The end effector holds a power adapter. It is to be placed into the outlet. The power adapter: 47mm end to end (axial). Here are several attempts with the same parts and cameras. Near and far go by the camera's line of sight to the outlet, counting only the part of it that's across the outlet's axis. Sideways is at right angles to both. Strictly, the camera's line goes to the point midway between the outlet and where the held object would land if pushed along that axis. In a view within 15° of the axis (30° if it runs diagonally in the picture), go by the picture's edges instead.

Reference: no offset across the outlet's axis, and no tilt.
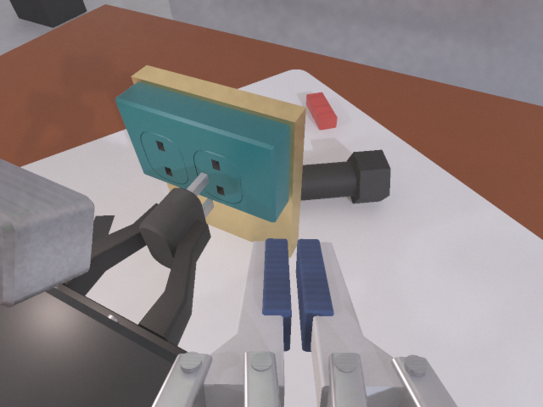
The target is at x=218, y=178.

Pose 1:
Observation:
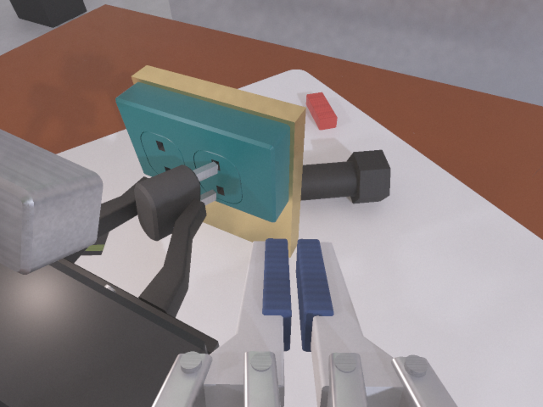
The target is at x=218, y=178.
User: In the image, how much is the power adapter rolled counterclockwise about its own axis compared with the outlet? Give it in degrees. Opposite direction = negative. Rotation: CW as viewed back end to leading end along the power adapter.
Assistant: -4.8

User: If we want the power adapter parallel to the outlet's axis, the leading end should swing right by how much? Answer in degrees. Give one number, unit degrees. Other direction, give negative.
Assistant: -21.7

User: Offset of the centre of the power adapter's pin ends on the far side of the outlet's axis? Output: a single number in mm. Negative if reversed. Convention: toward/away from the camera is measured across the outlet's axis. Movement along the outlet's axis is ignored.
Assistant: -0.3

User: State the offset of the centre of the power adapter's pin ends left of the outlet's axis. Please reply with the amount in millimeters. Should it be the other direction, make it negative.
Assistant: 0.2
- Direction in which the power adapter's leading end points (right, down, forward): [0.71, -0.41, 0.57]
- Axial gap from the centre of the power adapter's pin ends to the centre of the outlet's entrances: 3.1 mm

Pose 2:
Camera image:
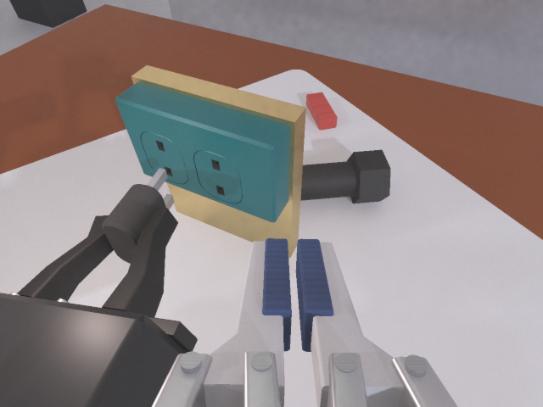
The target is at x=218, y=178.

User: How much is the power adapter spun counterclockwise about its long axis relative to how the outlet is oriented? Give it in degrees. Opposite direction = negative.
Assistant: -2.3

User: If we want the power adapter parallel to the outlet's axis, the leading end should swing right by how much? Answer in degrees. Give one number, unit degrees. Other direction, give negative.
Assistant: 6.7

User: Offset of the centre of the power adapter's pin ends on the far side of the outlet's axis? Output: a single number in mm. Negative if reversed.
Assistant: 14.6

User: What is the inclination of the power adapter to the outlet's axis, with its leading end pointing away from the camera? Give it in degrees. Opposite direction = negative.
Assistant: 5.7

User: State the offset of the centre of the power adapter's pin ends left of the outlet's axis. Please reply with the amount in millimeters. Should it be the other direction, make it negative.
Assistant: 19.9
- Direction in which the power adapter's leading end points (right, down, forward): [0.30, -0.72, 0.63]
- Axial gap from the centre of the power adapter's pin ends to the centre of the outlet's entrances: 18.1 mm

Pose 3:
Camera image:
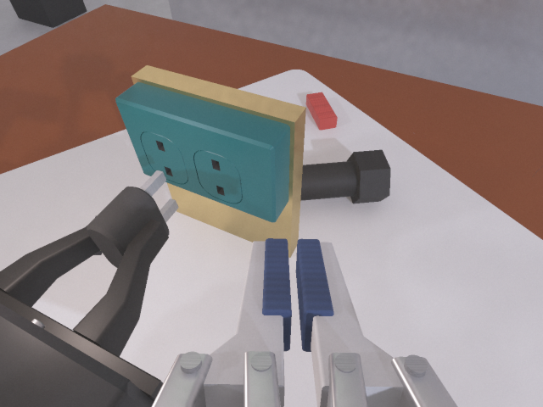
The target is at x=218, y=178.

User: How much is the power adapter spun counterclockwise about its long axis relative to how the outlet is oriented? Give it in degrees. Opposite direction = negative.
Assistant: 6.4

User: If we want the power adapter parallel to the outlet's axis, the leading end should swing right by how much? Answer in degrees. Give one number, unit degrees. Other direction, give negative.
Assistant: 0.7

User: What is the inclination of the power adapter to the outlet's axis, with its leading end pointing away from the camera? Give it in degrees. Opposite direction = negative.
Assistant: 0.5

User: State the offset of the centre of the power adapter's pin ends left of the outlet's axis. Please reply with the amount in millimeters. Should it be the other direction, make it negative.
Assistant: 17.3
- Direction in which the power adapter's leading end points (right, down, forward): [0.43, -0.68, 0.59]
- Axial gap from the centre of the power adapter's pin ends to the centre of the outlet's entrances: 26.3 mm

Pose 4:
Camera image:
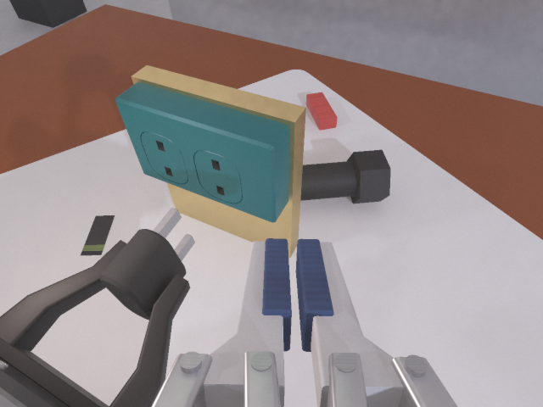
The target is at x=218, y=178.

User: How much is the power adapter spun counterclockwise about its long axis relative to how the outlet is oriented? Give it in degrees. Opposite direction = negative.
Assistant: 8.1

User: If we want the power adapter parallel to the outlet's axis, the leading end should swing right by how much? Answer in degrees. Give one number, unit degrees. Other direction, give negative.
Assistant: 1.7

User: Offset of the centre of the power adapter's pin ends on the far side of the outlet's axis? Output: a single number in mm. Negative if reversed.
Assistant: -5.8

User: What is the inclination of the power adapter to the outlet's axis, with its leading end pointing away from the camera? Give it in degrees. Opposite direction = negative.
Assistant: -2.2

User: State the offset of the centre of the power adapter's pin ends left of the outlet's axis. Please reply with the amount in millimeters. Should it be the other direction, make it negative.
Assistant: -2.1
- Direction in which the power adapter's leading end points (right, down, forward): [0.44, -0.71, 0.55]
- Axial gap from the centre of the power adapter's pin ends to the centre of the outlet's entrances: 41.1 mm

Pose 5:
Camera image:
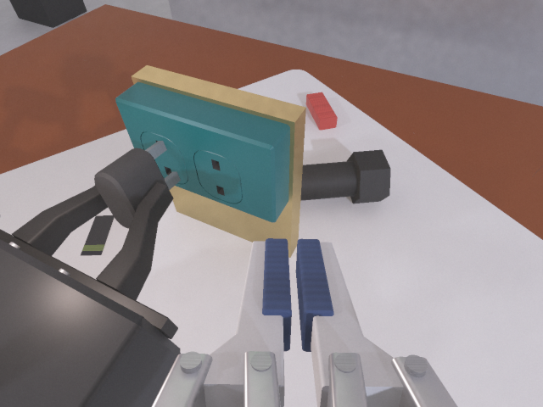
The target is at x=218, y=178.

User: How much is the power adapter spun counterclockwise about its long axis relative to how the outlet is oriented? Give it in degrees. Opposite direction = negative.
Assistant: 19.4

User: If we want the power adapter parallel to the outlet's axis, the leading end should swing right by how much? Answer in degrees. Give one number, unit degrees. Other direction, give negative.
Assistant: -4.7

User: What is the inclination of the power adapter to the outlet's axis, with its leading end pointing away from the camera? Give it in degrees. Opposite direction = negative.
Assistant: 7.5

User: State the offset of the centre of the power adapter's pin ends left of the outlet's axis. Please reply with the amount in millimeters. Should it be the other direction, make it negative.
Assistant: 28.8
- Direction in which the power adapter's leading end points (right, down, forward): [0.43, -0.58, 0.69]
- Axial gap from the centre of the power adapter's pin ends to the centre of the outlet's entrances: 2.2 mm
